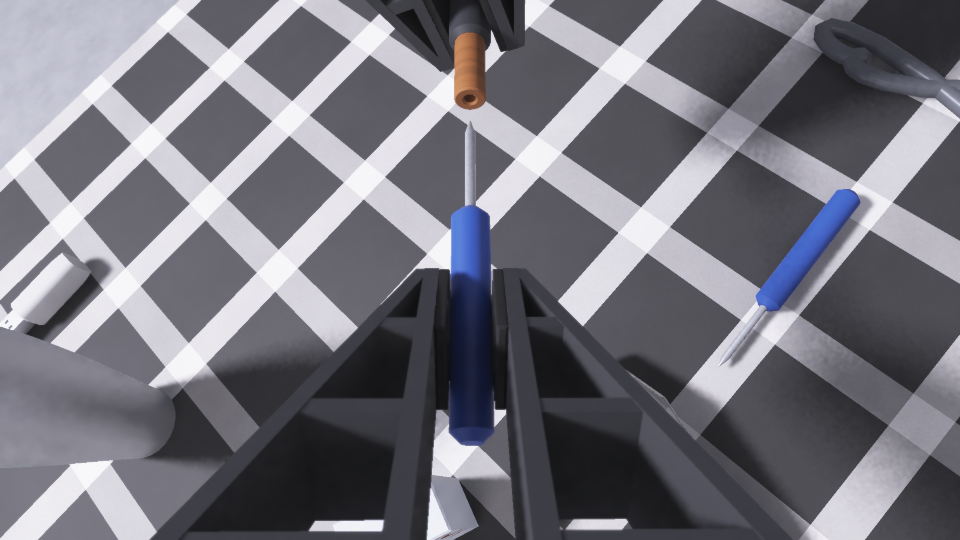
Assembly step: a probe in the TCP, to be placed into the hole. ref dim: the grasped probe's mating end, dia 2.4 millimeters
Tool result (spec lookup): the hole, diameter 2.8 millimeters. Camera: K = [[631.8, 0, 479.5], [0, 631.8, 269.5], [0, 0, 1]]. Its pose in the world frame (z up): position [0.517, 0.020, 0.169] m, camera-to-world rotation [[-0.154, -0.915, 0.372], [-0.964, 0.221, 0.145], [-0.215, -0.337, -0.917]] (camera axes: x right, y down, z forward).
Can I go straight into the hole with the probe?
Yes. It's lined up and straight, so guide it straight in.
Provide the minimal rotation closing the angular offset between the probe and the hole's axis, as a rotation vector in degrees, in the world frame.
[0, 0, 0]
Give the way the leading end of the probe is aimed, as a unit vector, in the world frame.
[0.99, -0.12, -0.12]
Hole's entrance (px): [469, 99]
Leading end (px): [470, 121]
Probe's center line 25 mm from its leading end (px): [470, 211]
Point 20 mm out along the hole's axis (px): [469, 167]
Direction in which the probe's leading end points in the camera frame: [-0.01, -0.89, 0.46]
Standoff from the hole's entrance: 7 mm
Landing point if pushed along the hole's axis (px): [470, 99]
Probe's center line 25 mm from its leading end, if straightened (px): [470, 211]
